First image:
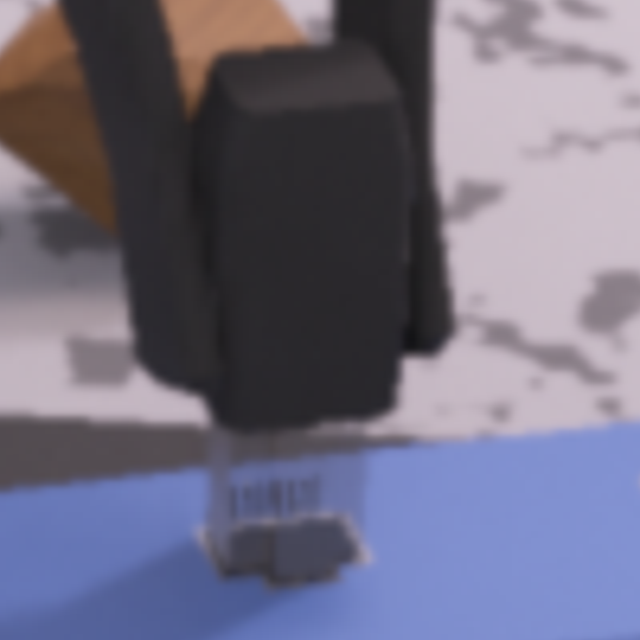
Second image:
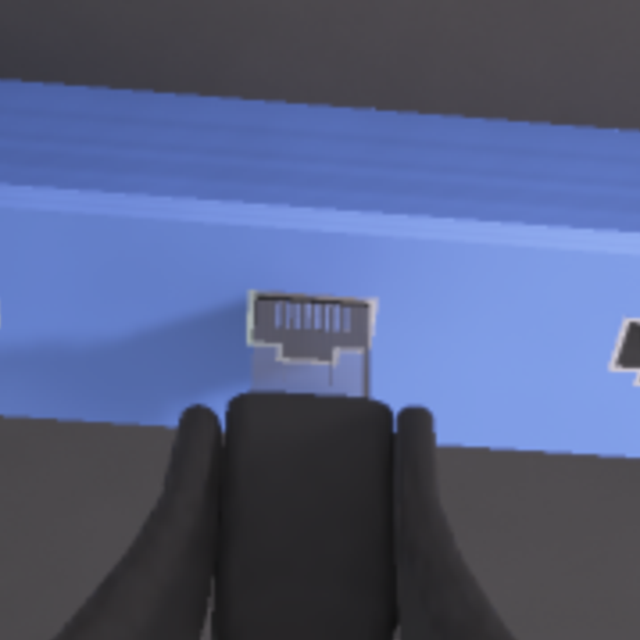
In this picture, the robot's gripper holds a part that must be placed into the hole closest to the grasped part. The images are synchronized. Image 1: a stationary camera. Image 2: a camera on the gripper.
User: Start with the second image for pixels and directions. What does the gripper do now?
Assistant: It's lined up and straight, so guide it straight in.
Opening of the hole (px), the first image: (283, 545)
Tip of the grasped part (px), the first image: (283, 543)
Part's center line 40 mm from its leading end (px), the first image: (301, 123)
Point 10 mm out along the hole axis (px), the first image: (287, 443)
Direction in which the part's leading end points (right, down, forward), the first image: [0.03, 0.91, 0.41]
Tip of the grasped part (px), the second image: (310, 323)
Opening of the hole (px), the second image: (310, 322)
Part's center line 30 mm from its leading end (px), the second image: (304, 560)
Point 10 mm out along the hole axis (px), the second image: (308, 394)
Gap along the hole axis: 0.2 mm
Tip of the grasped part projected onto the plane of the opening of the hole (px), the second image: (310, 322)
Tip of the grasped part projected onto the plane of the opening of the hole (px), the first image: (283, 545)
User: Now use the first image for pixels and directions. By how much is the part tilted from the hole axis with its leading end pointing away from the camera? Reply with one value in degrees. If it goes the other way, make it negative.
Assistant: 0
